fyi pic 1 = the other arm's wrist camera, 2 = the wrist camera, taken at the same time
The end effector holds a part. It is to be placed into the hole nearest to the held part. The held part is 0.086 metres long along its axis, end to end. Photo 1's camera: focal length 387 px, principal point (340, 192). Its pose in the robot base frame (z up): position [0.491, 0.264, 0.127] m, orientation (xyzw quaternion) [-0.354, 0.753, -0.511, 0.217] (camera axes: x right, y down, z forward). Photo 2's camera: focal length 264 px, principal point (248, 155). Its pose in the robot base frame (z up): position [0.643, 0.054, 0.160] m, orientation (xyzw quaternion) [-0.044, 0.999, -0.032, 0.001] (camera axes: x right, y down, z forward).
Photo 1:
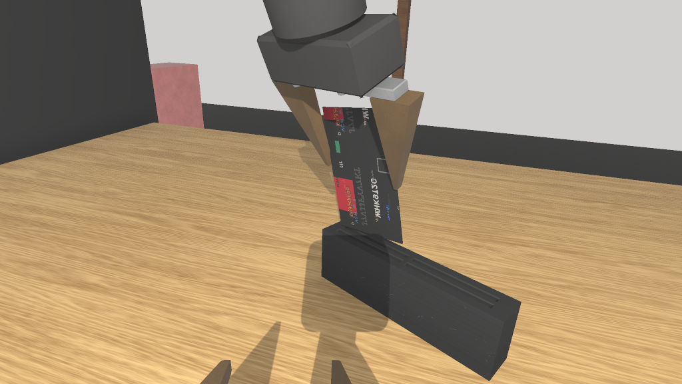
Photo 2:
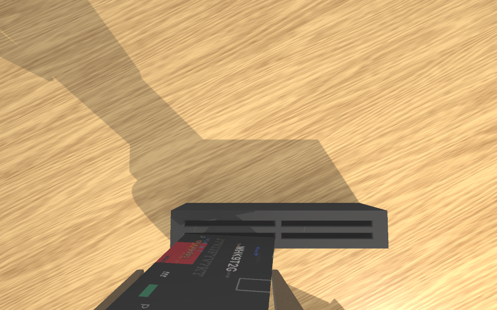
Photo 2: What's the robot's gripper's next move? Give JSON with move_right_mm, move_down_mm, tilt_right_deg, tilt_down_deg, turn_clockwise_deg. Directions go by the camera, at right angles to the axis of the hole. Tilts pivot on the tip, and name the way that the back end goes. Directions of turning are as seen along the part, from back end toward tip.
{"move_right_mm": -0.5, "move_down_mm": 1.6, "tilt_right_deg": 8, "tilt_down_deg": -7, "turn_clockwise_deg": 0}
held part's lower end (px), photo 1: (370, 233)
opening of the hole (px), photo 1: (367, 244)
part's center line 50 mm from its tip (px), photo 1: (360, 164)
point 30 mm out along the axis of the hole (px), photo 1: (370, 204)
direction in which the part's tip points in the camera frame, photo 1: [0.14, 0.92, 0.37]
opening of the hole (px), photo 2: (229, 235)
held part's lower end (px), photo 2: (229, 236)
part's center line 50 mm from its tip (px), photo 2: (203, 280)
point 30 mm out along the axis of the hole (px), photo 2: (225, 249)
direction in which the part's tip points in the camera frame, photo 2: [0.13, -0.06, 0.99]
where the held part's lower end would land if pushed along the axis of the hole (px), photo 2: (230, 233)
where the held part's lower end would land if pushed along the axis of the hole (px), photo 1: (369, 243)

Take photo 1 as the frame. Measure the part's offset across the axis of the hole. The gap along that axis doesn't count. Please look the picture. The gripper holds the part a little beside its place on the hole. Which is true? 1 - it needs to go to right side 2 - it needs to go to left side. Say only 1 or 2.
2

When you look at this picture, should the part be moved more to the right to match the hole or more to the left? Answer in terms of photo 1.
left
